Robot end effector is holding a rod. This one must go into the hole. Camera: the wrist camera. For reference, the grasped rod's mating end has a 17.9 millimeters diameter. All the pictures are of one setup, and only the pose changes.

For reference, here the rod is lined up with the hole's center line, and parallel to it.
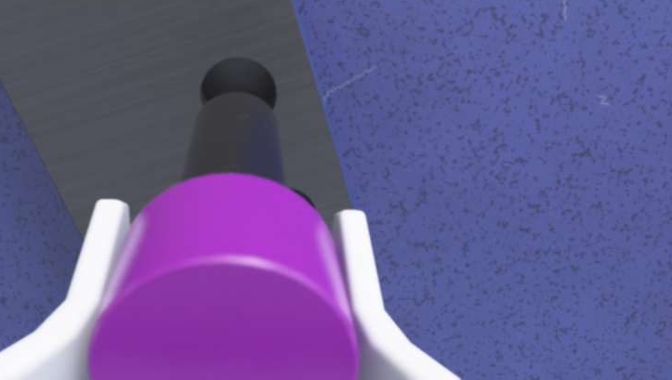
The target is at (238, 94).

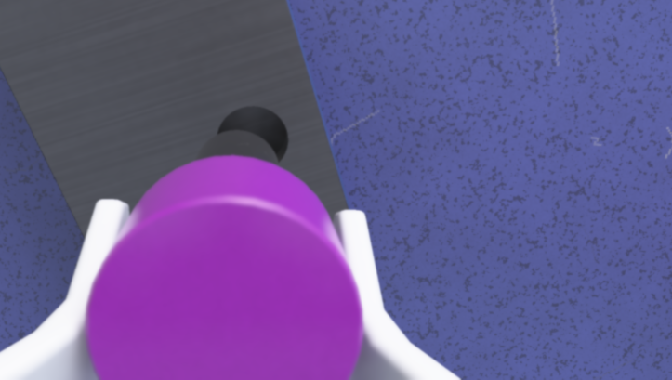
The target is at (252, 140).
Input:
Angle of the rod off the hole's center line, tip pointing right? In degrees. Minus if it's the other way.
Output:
0.0
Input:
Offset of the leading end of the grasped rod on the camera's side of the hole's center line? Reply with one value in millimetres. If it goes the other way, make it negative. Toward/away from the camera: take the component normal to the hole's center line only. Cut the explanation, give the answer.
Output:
+4.2

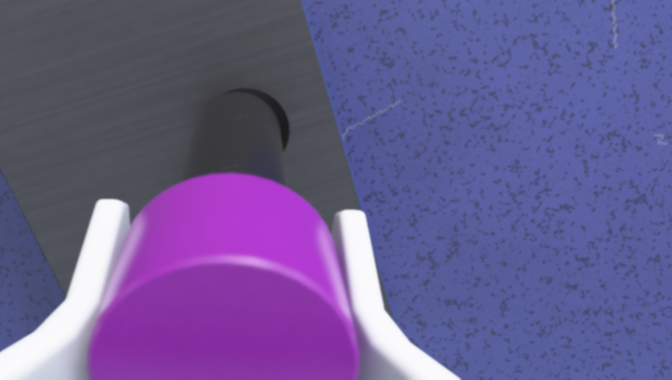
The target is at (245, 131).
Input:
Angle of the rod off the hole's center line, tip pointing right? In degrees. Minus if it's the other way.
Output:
-1.6
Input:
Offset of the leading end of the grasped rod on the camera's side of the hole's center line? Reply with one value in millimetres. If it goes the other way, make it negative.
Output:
+0.3

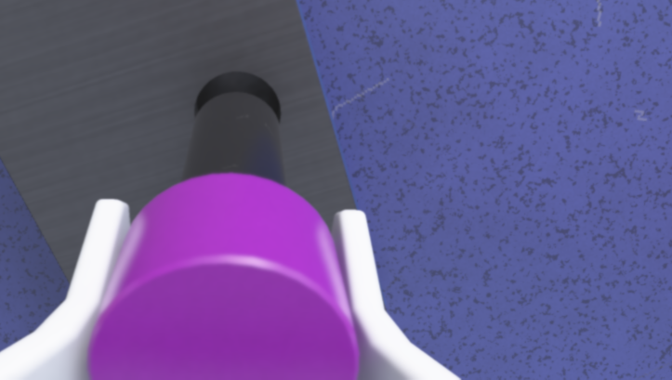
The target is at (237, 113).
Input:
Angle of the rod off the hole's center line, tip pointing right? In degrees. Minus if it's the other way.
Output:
0.0
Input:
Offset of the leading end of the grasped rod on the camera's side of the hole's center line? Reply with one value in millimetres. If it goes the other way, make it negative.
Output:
-1.8

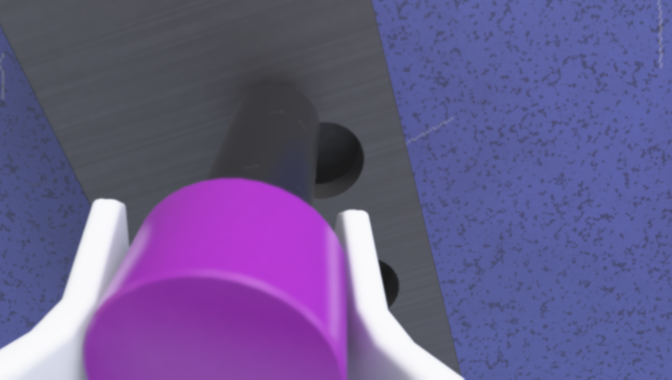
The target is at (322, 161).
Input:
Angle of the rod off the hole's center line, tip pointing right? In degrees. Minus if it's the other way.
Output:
+8.5
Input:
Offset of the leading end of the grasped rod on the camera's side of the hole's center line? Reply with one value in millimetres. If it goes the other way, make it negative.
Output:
+12.6

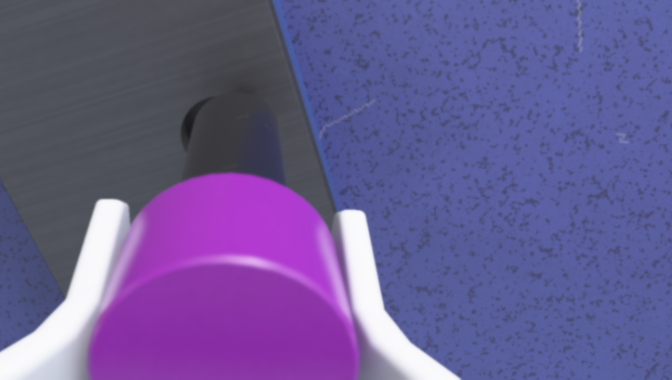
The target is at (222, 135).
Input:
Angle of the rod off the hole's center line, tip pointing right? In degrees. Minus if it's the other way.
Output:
-1.7
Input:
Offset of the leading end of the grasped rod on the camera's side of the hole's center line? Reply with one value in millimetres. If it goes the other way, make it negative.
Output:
+5.4

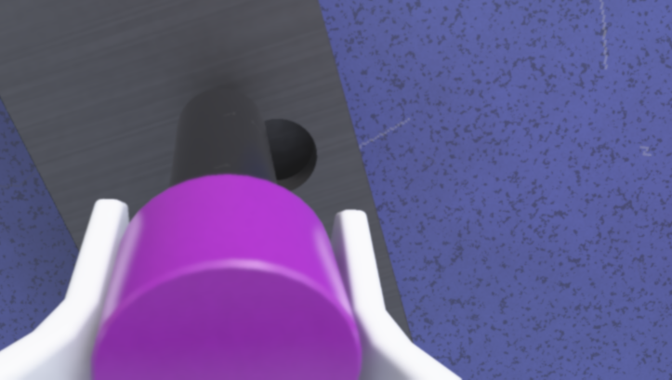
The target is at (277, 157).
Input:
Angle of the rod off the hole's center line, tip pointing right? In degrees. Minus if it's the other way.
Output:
-2.0
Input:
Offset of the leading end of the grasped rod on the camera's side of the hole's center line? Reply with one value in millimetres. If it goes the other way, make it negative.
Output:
+11.3
